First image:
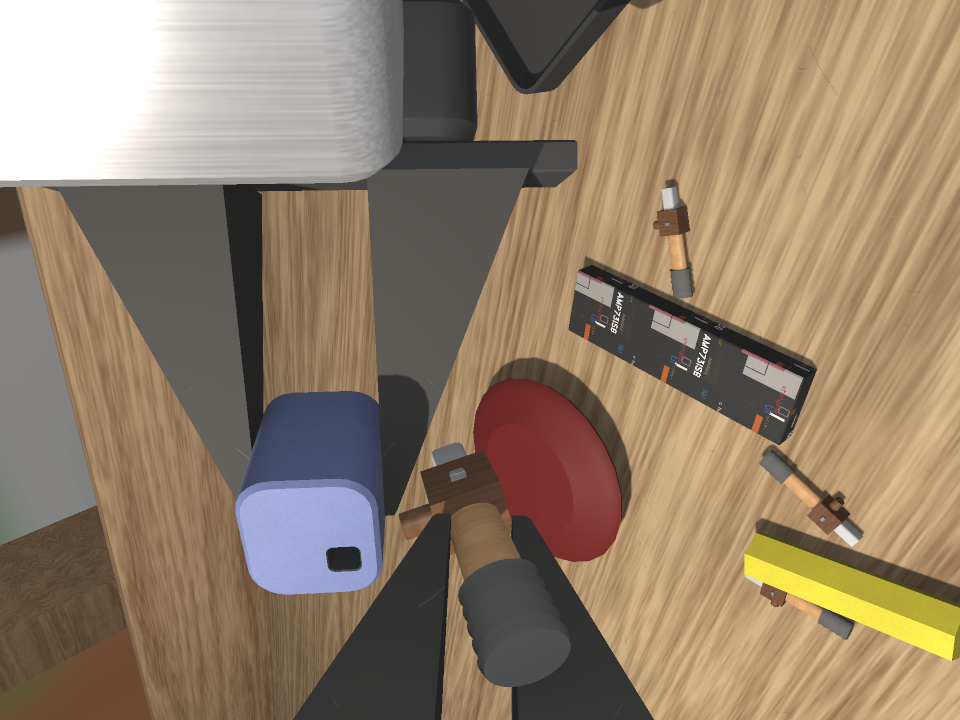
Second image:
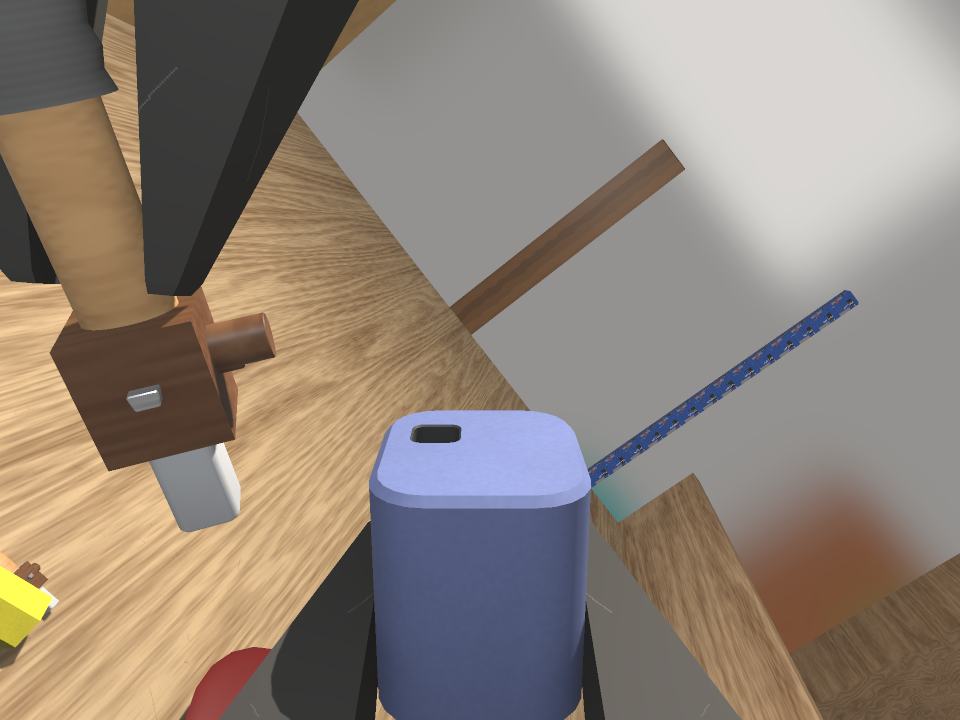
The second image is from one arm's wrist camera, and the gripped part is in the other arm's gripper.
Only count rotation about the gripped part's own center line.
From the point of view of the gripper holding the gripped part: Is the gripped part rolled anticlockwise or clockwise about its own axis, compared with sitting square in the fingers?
anticlockwise

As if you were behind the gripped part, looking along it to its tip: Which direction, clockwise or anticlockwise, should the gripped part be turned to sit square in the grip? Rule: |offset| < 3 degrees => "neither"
clockwise

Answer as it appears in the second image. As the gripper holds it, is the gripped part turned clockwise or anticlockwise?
anticlockwise

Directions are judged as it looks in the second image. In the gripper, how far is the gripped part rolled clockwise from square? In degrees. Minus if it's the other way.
-16.8
